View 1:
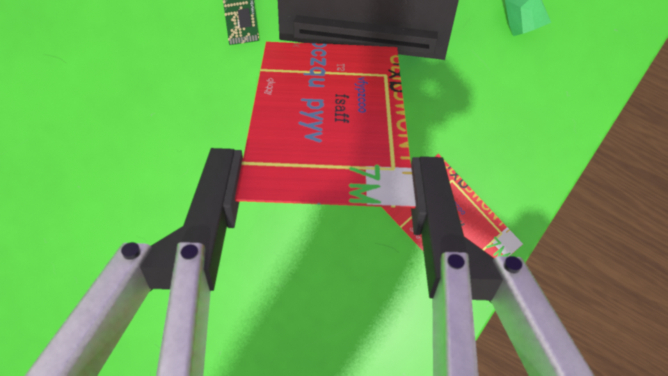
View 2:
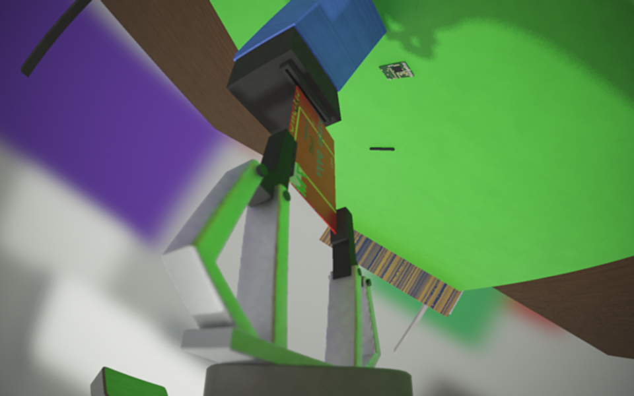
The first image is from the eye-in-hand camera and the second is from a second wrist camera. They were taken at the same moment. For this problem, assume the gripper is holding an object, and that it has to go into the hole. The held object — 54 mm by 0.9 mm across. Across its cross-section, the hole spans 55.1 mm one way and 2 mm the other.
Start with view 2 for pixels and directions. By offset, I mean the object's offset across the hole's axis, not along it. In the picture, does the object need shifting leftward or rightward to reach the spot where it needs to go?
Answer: It needs shifting leftward.
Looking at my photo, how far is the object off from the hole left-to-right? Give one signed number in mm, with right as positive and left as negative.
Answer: +6 mm
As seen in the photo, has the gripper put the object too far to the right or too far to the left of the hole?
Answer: It has put it too far to the right.
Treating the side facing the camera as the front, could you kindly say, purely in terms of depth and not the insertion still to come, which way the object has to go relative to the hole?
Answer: Toward the front
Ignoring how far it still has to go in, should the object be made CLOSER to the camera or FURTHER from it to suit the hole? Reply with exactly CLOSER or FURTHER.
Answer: CLOSER
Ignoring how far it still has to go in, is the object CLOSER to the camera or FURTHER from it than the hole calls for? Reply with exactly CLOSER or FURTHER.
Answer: FURTHER
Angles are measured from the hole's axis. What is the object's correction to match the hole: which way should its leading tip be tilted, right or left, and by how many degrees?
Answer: Left, 3 degrees
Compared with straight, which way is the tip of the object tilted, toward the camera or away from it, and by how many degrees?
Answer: Away from the camera, 7°
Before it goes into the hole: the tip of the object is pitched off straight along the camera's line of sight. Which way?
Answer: Away from the lens
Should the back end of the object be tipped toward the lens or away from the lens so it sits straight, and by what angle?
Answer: Away from the lens, 7°
